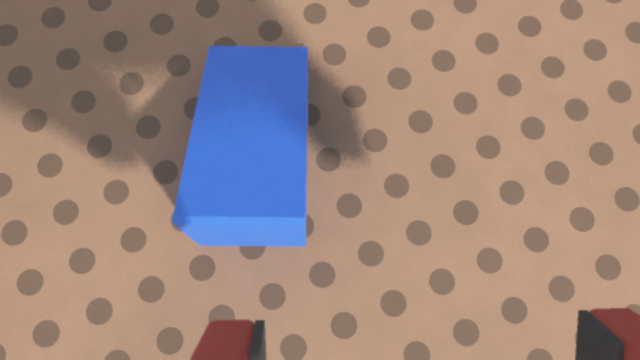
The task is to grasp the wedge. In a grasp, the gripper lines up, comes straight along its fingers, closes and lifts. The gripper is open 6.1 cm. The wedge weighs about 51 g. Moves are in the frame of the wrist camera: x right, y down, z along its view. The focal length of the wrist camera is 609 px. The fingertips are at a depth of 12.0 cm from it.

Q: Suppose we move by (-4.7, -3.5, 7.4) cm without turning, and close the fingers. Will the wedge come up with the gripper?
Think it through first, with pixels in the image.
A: Open fingertips: (138, 183) and (329, 178)
Their height above the table: 1.1 cm
Way in: clear.
The fingers overlap it by 3.6 cm from their tips.
Width at the pads: 3.5 cm
Once gripped, the pads press on it head-on.
Weight: about 51 g
Center of mass: (251, 161)
The pads can hold that.
Answer: Yes.

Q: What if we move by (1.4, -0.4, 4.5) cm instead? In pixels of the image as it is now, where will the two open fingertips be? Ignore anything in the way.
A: (333, 298) and (556, 291)

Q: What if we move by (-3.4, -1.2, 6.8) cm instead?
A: (174, 257) and (372, 251)
